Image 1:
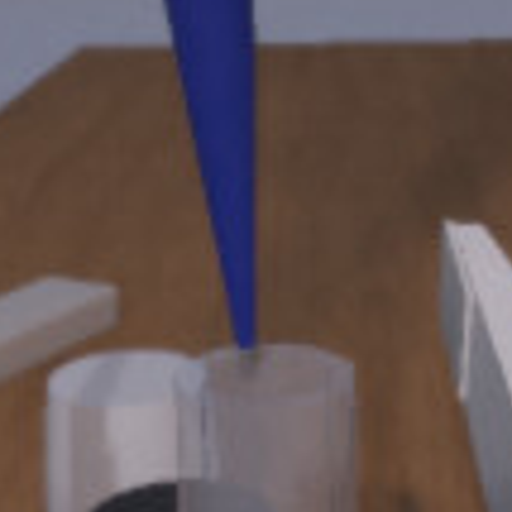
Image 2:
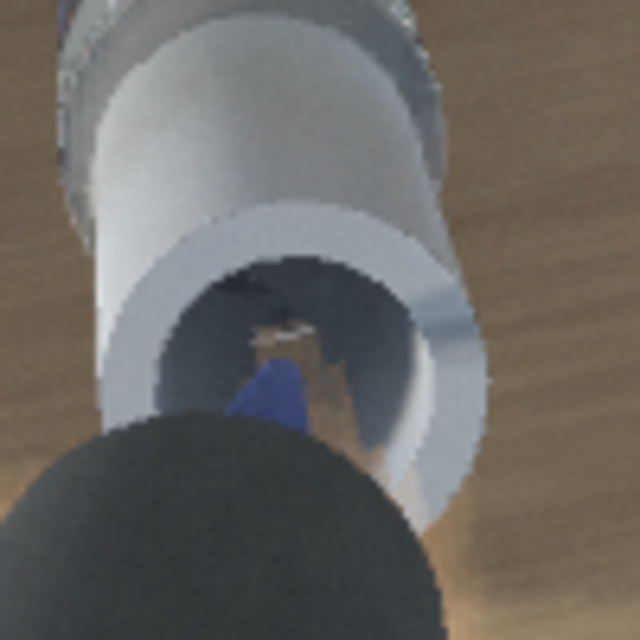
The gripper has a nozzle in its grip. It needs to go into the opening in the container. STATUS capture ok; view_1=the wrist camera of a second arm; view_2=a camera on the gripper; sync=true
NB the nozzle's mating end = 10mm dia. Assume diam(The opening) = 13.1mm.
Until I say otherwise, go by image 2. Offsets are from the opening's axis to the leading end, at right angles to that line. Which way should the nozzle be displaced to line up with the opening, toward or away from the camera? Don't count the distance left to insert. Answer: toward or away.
away
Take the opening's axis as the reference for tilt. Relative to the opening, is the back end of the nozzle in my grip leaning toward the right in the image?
No
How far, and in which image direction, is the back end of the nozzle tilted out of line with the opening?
5° to the left
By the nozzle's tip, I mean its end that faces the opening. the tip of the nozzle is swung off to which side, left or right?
right
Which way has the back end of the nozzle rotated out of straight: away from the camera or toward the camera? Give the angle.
Toward the camera, 4°
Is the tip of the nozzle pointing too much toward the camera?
No
